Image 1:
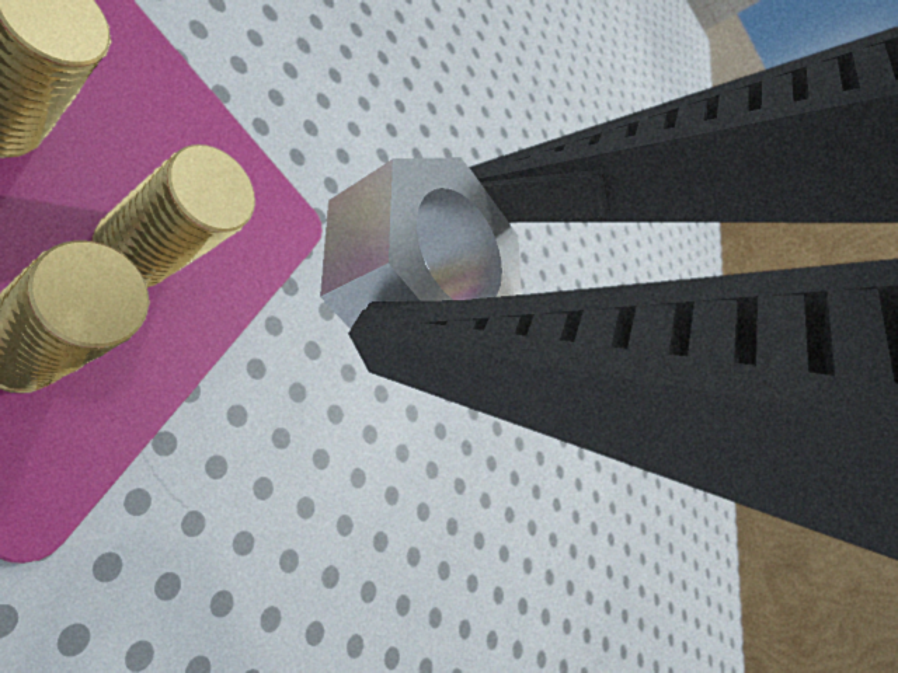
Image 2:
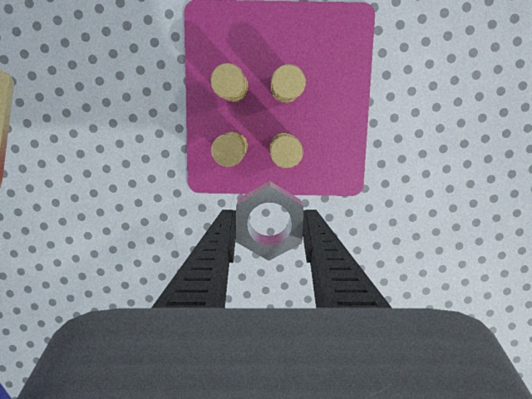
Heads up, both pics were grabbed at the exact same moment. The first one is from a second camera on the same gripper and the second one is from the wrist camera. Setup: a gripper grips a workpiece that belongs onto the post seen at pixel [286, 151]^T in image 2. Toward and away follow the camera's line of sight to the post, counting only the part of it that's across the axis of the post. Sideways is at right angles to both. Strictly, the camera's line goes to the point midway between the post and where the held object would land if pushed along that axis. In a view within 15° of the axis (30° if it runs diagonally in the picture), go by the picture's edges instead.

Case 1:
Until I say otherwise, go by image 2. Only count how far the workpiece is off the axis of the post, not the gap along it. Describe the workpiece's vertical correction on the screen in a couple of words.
Move it up
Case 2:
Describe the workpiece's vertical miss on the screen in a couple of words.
Too far down
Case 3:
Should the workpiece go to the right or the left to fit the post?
It should go to the right.
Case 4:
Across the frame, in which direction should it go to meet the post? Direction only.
right
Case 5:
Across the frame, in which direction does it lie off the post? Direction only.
left
